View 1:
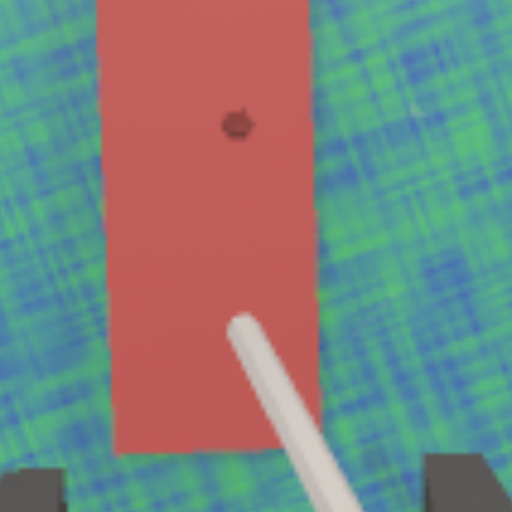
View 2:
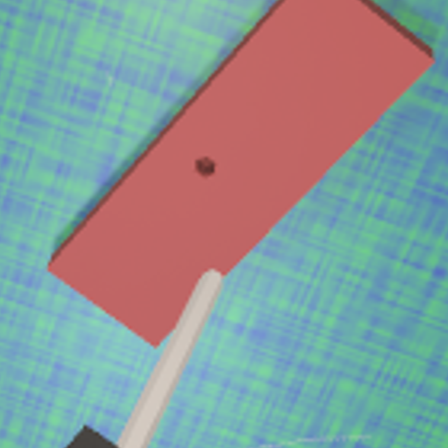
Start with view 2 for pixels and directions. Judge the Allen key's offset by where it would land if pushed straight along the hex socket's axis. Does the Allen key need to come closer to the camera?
No.

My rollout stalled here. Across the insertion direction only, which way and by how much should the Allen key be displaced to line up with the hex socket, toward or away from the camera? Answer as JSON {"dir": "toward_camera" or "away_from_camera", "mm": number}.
{"dir": "away_from_camera", "mm": 7.9}

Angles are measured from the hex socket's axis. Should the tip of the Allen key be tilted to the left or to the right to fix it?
The tip should be tilted to the left.

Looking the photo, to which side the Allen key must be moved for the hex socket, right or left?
Left

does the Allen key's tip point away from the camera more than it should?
yes

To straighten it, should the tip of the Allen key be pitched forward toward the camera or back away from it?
The tip should be pitched forward toward the camera.
